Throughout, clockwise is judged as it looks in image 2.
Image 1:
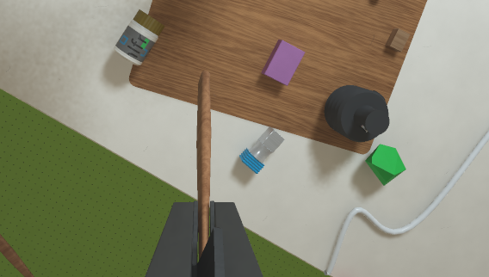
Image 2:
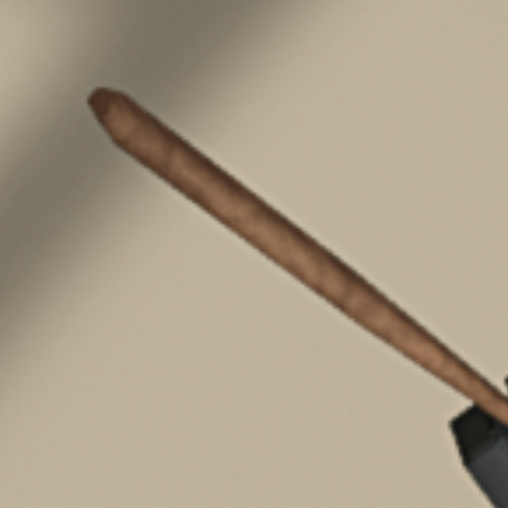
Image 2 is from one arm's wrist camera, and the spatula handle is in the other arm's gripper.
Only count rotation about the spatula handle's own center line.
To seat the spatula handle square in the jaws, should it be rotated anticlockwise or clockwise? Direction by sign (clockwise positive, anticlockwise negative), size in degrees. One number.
15.3
